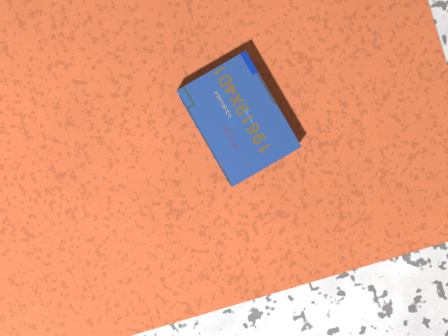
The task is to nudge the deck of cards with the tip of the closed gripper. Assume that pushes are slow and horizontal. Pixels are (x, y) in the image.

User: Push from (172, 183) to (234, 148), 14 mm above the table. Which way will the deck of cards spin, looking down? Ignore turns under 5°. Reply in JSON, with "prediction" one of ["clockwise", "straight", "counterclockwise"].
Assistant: {"prediction": "counterclockwise"}

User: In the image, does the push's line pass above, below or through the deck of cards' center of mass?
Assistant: Below it

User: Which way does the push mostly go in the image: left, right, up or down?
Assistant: right
